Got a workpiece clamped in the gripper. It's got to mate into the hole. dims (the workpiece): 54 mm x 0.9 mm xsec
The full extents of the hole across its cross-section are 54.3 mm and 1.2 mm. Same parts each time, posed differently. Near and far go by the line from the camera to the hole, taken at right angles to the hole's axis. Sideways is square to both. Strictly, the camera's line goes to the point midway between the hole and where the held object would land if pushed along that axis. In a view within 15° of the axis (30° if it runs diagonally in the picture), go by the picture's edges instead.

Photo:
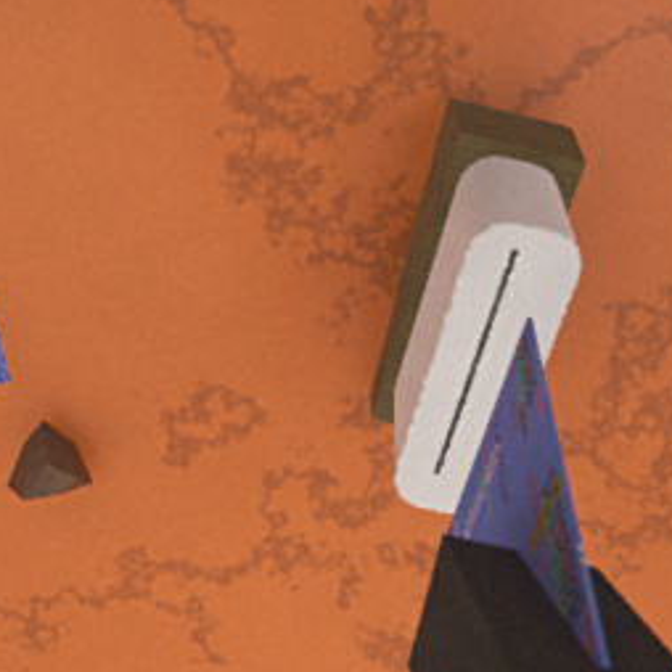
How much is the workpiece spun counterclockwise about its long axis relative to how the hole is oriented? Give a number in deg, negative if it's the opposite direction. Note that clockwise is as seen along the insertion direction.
0.0
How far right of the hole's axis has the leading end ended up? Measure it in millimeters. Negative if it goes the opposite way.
0.0
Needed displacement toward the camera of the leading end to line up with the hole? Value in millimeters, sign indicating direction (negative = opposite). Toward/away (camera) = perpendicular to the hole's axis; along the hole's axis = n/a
0.0
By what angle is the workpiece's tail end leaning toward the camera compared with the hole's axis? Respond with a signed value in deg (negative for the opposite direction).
0.0
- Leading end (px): (482, 444)

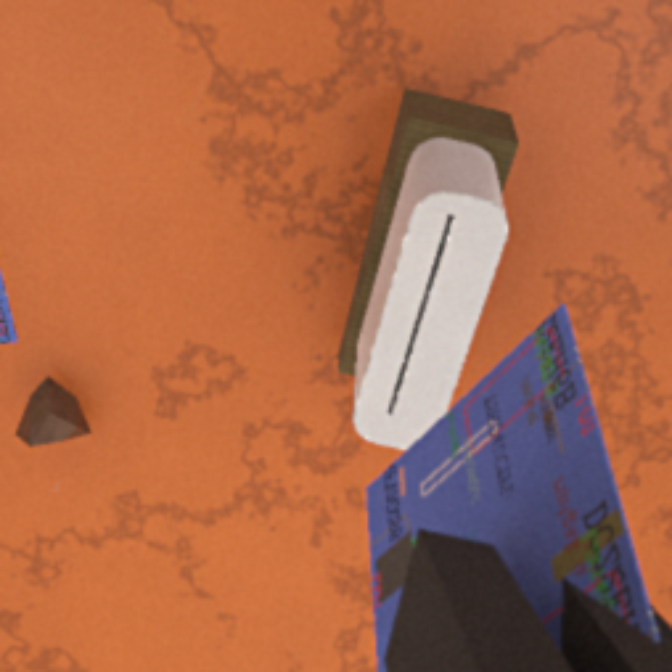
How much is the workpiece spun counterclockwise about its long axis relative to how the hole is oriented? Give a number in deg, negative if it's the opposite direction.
-22.9
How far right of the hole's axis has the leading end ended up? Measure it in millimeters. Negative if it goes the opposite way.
7.0
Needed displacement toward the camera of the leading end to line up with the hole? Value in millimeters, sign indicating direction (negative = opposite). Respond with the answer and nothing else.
-17.1
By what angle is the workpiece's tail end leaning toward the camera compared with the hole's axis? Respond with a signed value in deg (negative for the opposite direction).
-11.4
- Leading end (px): (458, 403)

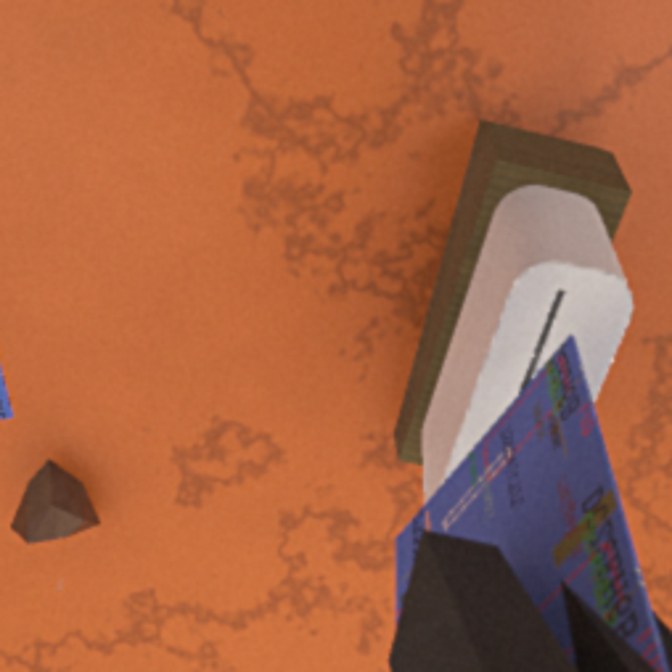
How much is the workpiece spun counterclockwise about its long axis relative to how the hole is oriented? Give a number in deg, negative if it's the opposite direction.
-18.9
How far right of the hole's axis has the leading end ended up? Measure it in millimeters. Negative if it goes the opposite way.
-7.0
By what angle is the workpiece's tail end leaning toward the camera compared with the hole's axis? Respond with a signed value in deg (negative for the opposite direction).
0.0
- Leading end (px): (479, 443)

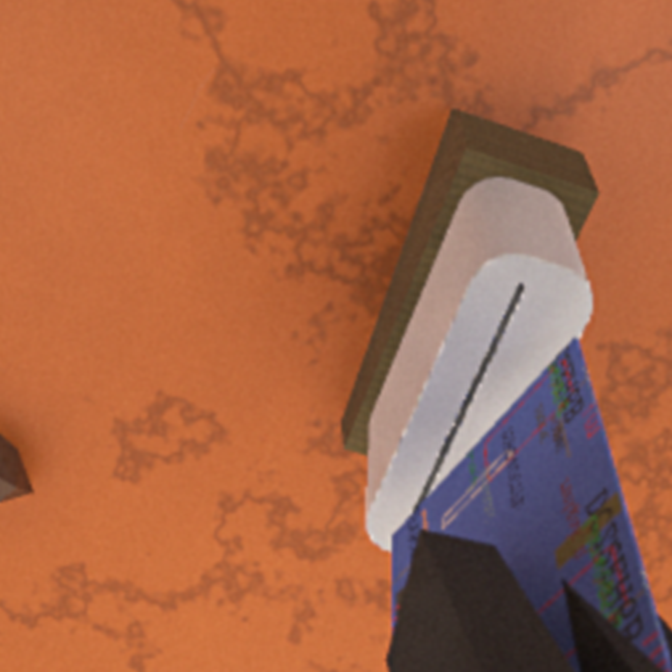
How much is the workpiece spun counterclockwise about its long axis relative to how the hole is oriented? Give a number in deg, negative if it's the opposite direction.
-15.9
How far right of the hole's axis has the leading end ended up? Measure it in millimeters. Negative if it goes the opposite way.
2.2
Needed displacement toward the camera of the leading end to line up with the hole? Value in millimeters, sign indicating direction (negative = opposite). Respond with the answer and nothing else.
4.3
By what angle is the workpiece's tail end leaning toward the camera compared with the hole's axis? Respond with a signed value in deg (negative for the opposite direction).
0.0
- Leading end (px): (478, 443)

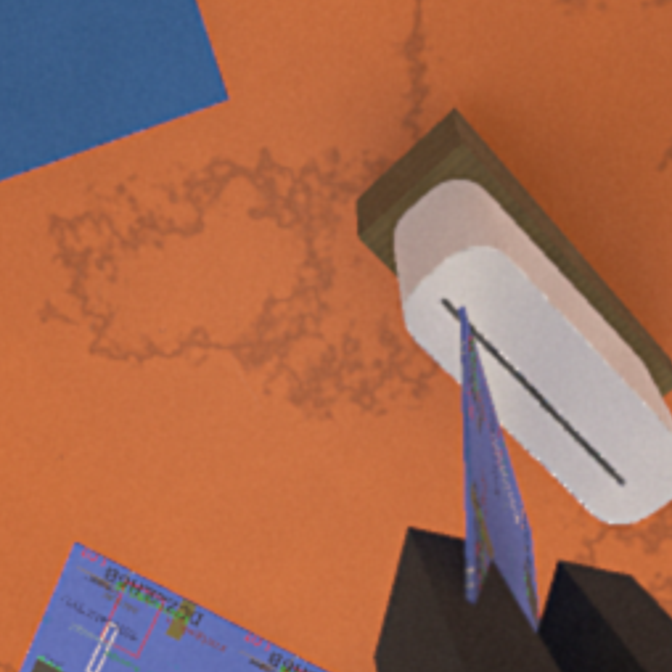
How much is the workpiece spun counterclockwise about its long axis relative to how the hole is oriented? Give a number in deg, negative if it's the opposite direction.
-25.7
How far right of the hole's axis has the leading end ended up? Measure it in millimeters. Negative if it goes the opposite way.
-8.4
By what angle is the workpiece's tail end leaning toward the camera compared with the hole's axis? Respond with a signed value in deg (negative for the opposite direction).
-5.7
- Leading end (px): (498, 427)
